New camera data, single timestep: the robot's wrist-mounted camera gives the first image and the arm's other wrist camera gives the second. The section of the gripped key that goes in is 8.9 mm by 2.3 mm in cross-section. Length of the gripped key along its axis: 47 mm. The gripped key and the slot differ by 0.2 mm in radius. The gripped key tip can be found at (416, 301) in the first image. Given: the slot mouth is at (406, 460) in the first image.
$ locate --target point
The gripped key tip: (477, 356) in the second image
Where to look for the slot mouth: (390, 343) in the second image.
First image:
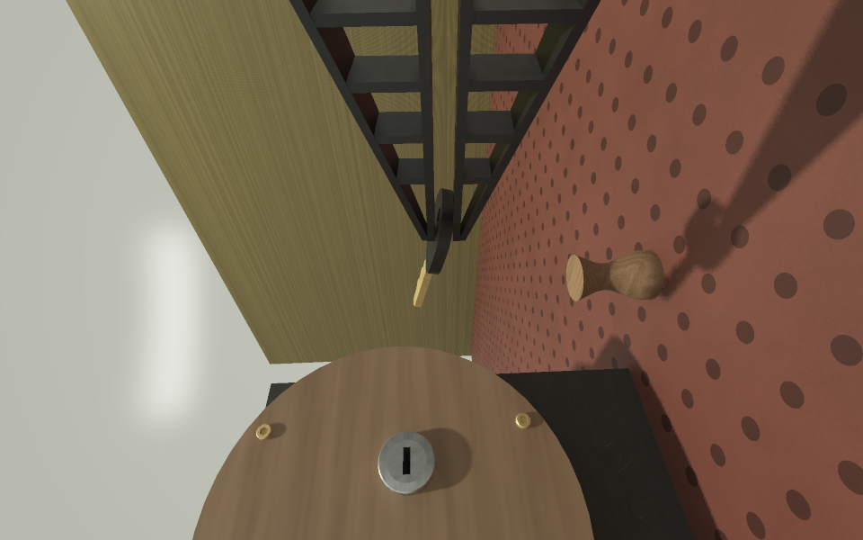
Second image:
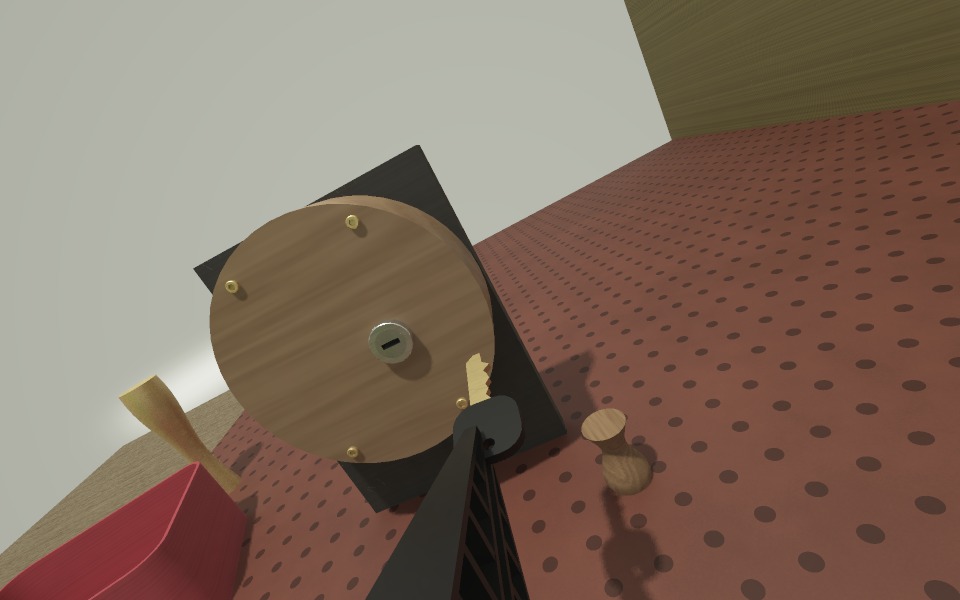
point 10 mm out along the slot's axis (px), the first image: (404, 453)
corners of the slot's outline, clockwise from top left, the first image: (403, 447), (410, 447), (410, 474), (402, 474)
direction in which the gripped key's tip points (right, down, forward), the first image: [-0.21, 0.62, 0.76]
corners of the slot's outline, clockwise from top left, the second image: (380, 345), (397, 337), (400, 342), (383, 350)
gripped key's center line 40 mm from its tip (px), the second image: (489, 440)
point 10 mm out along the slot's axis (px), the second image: (386, 353)
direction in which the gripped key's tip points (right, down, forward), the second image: [-0.09, -0.52, 0.85]
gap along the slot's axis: 0.041 m
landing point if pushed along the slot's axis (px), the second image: (477, 316)
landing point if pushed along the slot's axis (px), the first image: (421, 354)

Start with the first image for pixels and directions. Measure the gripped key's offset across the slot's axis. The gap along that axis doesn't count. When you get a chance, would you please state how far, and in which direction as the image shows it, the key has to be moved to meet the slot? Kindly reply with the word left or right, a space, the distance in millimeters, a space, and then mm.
left 12 mm

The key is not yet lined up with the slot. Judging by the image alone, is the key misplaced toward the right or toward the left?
Toward the right

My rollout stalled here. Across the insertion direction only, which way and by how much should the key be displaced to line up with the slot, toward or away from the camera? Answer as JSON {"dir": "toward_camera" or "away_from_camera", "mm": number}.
{"dir": "toward_camera", "mm": 42}

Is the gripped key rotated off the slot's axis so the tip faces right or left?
left

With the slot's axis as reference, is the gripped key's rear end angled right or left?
right

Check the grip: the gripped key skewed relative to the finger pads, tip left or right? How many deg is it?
left, 13°

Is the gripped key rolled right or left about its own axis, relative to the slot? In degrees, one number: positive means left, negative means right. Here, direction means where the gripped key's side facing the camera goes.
3

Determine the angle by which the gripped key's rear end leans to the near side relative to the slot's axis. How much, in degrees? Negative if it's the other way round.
3

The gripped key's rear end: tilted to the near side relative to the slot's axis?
yes

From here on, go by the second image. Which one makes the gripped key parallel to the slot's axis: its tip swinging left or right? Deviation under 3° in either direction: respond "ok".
right

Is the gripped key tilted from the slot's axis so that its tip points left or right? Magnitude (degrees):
left, 8°
